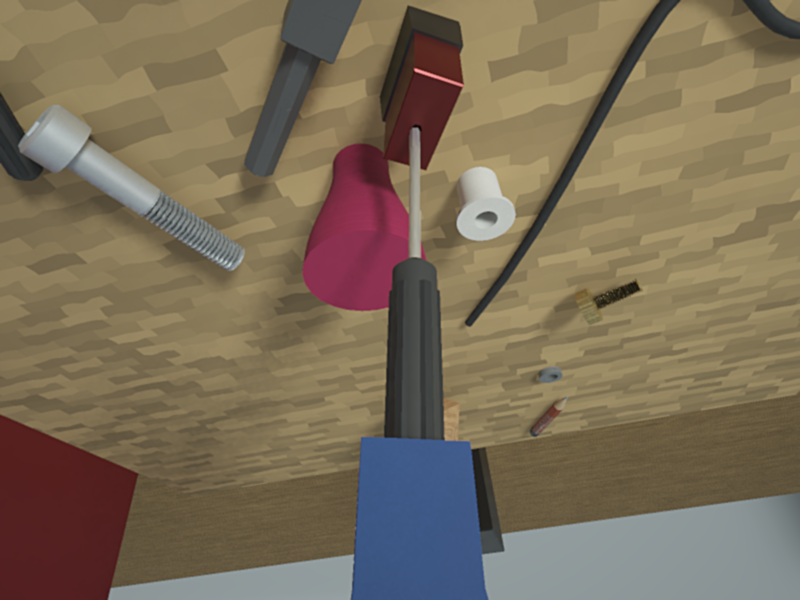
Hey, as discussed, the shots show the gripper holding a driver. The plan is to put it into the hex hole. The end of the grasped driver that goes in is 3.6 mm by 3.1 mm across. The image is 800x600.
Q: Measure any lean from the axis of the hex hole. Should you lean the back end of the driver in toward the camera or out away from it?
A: toward
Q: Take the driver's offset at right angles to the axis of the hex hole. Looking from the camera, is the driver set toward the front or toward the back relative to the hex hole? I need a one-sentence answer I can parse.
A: It is set toward the back.
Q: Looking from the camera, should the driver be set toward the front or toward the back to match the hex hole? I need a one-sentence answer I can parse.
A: It should be set toward the front.
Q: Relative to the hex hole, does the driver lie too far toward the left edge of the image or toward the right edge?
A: It lies too far toward the left edge.
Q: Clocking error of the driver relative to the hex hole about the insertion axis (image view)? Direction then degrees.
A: CCW 12.8 deg
